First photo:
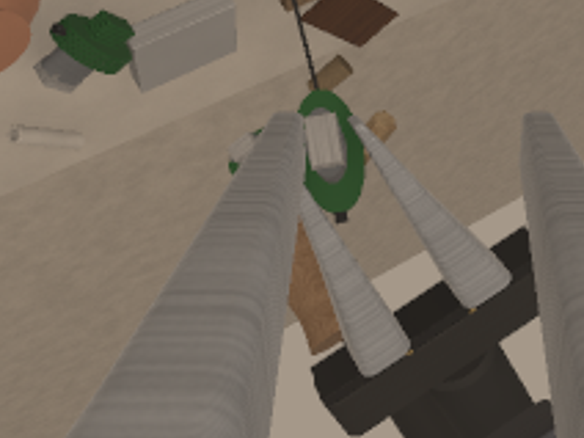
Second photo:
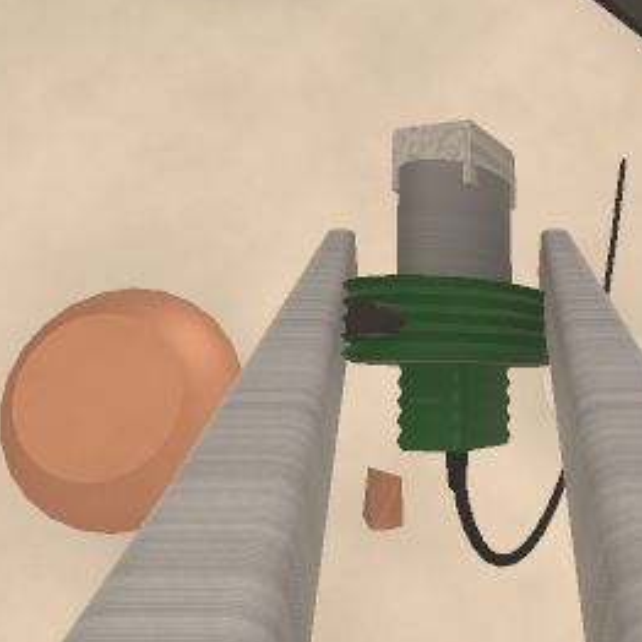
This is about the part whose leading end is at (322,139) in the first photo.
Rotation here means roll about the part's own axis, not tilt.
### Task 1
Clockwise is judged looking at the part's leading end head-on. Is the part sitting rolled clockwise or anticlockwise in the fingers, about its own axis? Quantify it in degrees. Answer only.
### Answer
Clockwise, 23.0 degrees
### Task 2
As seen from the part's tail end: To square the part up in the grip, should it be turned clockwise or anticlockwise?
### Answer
Clockwise
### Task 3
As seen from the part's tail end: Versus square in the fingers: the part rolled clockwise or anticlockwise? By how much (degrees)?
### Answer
Anticlockwise, 23.0 degrees
